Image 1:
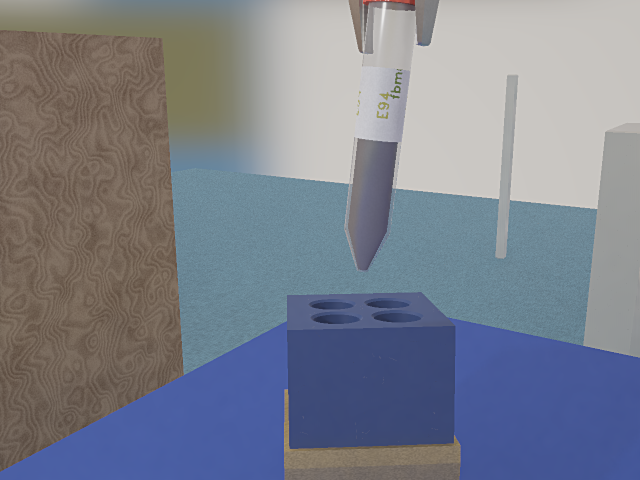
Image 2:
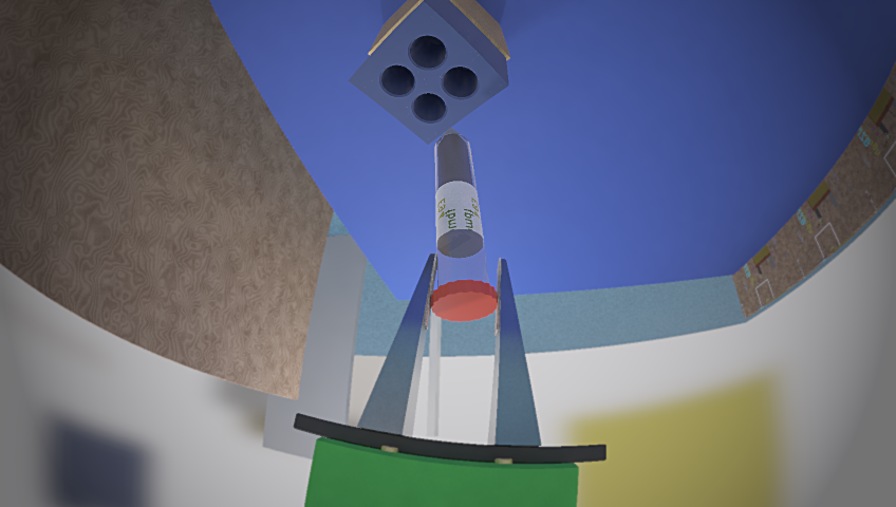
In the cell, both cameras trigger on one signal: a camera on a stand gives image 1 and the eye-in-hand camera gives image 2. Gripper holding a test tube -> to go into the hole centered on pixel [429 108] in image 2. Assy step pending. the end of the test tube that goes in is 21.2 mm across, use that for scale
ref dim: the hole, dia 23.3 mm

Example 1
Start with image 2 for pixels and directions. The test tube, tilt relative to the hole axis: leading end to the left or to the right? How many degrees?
8 degrees left
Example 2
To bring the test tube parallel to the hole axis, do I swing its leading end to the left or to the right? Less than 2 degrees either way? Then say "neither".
Right
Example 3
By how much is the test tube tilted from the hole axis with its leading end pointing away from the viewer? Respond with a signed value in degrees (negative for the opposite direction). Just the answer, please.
2
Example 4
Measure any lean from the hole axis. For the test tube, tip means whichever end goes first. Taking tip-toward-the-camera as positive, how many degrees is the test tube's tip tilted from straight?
-2 degrees
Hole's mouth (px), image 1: (336, 317)
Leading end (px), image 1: (362, 270)
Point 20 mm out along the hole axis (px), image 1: (336, 277)
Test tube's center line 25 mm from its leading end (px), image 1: (368, 218)
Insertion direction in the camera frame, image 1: [0.01, 0.99, 0.12]
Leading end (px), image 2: (451, 131)
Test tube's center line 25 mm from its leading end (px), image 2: (453, 154)
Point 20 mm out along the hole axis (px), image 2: (424, 122)
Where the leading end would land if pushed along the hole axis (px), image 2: (454, 112)
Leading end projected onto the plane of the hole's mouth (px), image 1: (362, 324)
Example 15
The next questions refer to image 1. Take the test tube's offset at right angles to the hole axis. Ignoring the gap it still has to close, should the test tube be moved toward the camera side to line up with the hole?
No
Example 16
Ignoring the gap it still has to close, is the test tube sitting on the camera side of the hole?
Yes
